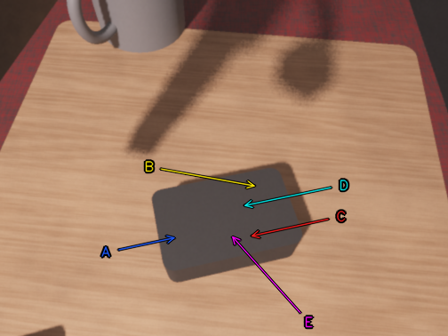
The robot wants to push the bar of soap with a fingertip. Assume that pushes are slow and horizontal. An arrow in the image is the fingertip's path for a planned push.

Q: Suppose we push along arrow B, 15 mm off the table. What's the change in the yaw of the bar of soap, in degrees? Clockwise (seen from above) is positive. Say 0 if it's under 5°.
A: 17
